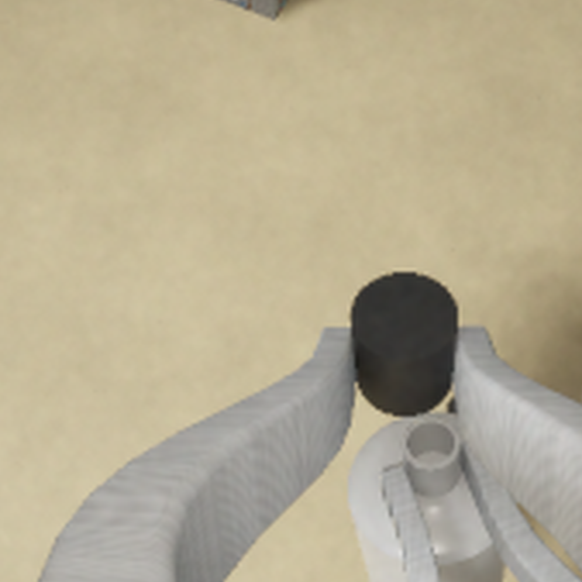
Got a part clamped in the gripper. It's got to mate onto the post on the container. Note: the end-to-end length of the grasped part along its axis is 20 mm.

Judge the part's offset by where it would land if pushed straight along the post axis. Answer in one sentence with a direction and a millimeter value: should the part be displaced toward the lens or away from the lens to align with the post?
It should be displaced 2.2 mm away from the lens.

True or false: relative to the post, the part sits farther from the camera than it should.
False

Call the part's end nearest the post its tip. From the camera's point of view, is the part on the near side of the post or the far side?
The near side.

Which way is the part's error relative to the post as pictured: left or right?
Left

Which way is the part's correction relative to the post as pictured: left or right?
Right
